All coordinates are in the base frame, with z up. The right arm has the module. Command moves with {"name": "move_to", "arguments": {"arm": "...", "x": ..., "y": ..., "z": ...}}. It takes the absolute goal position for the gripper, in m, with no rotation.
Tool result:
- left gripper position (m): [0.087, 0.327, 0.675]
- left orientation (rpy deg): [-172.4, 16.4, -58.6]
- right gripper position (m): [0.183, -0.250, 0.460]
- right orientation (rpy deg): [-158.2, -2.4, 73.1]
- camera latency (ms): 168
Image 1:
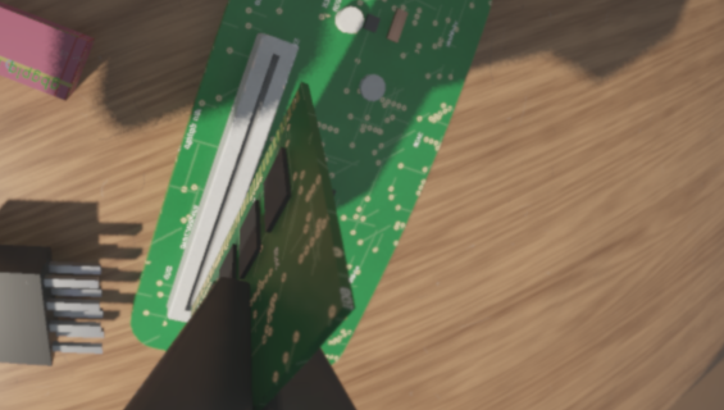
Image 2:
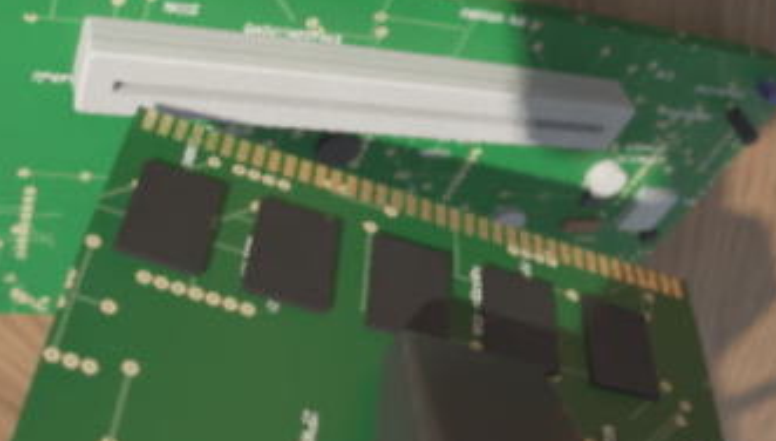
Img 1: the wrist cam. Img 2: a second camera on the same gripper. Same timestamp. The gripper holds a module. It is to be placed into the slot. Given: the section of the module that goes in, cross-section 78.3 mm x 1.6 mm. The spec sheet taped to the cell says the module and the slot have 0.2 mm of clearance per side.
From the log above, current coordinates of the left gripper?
[0.087, 0.327, 0.675]
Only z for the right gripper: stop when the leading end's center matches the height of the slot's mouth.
{"name": "move_to", "arguments": {"arm": "right", "x": 0.183, "y": -0.250, "z": 0.443}}
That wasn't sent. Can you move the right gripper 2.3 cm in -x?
{"name": "move_to", "arguments": {"arm": "right", "x": 0.160, "y": -0.250, "z": 0.460}}
